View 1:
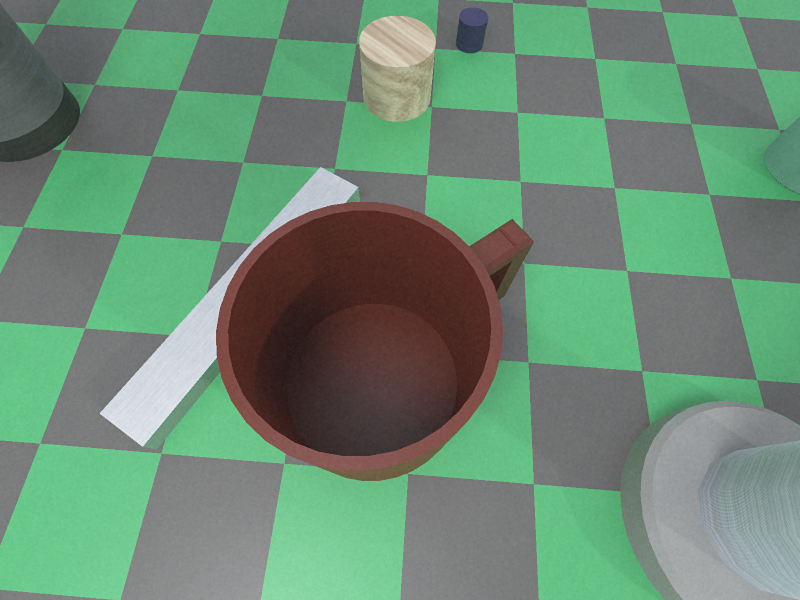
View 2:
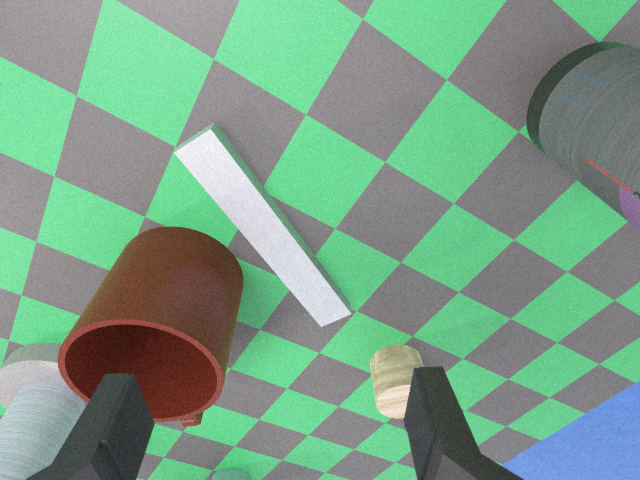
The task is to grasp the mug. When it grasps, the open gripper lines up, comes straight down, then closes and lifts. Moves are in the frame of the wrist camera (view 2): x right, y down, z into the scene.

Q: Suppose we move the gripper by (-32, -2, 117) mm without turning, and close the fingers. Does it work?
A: Yes.

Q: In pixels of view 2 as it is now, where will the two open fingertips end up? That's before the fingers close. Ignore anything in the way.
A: (177, 313) and (305, 311)

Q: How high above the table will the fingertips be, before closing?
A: 55 mm
